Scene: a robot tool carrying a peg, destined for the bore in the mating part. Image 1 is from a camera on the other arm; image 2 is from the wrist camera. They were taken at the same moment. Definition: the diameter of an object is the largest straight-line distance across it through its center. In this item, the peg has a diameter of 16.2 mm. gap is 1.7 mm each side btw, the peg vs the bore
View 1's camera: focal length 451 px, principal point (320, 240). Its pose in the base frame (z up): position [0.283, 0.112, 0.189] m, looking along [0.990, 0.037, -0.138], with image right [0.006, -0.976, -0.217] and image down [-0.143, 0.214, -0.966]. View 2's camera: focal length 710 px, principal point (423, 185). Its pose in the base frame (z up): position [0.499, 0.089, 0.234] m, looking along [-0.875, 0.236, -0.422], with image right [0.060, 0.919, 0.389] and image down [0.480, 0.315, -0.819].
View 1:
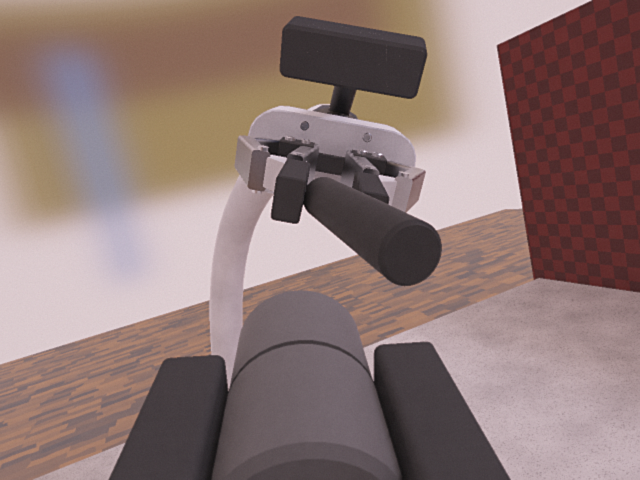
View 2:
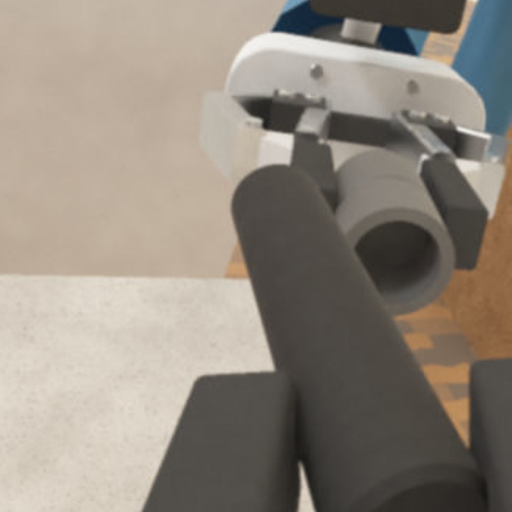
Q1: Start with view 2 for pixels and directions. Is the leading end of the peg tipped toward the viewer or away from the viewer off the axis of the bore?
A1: Toward
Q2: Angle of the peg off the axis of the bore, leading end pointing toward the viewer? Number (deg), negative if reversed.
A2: 5
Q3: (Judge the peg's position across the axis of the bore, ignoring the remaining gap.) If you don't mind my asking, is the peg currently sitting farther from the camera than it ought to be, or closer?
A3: closer
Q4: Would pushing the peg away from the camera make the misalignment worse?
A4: No
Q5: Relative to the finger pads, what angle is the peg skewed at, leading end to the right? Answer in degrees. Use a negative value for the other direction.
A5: -16
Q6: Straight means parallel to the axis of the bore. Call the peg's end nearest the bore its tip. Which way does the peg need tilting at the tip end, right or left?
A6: Right
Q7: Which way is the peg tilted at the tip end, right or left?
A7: Left
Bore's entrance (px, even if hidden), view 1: (299, 345)
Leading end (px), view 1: (412, 254)
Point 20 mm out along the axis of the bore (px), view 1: (297, 303)
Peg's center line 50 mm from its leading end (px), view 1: (343, 210)
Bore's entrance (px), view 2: (396, 263)
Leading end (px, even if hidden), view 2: (275, 202)
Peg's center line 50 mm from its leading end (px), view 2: (345, 368)
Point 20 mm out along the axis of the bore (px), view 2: (409, 309)
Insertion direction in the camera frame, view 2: [-0.16, -0.33, 0.93]
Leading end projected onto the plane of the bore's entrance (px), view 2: (277, 181)
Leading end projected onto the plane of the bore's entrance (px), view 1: (428, 274)
